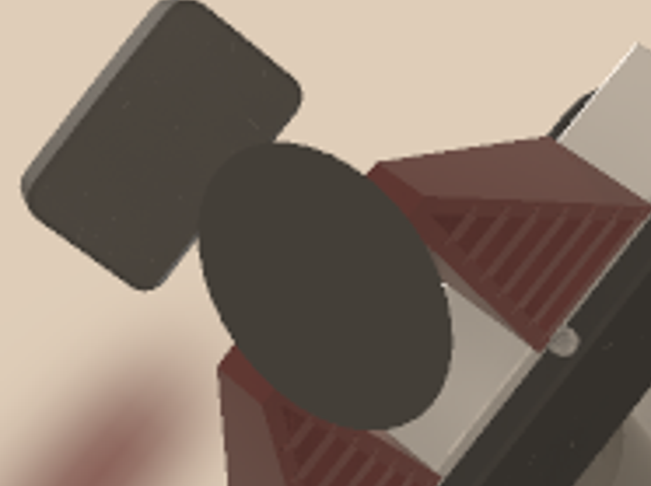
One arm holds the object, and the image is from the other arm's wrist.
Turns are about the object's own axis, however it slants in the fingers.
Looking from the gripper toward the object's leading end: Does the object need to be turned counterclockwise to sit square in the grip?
No
